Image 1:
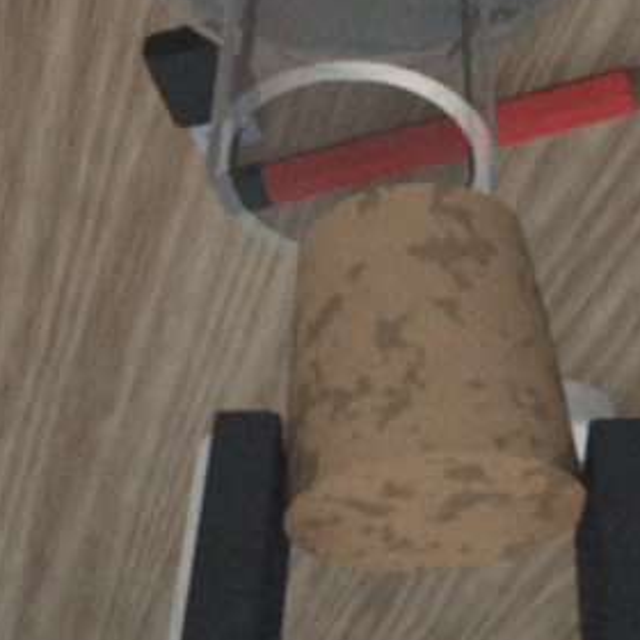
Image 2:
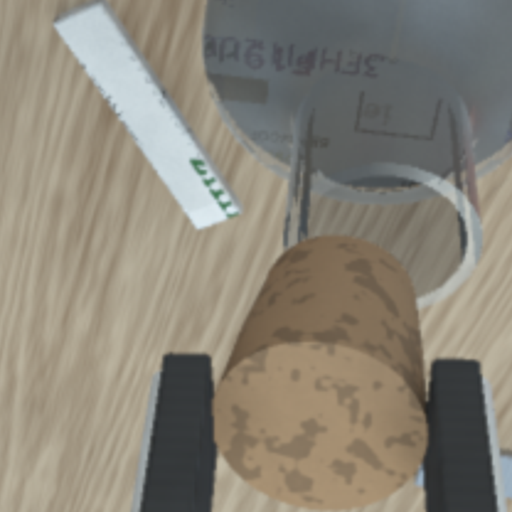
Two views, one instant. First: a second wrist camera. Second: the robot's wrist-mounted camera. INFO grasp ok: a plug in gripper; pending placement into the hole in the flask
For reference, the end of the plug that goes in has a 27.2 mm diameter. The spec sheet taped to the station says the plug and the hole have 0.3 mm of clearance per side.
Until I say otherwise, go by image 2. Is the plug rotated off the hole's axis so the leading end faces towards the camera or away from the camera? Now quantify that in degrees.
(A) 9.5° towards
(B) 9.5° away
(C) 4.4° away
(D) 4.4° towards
B
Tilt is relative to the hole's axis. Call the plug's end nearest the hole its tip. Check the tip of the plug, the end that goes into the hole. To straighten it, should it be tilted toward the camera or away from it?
Toward the camera
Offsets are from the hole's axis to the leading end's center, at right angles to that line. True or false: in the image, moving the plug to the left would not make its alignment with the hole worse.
False
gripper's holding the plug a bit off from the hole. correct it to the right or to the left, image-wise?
to the right
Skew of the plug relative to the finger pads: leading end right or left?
right
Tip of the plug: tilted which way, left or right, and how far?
3.8° to the right
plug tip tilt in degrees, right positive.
3.8
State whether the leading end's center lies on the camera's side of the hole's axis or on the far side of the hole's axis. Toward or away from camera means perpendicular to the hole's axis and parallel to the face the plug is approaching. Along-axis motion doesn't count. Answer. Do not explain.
far side
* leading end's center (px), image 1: [411, 247]
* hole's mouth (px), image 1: [351, 170]
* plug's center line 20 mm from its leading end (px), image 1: [427, 419]
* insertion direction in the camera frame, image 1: [0.01, -0.72, 0.69]
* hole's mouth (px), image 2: [382, 243]
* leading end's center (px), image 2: [339, 300]
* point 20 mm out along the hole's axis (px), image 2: [382, 330]
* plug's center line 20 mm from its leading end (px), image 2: [325, 381]
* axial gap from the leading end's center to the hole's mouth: 13 mm
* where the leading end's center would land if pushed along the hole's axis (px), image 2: [341, 247]
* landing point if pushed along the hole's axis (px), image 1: [411, 162]
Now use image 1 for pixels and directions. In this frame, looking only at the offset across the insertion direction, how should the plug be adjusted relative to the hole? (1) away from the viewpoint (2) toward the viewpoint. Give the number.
1
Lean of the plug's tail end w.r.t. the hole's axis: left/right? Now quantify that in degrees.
4.3° right
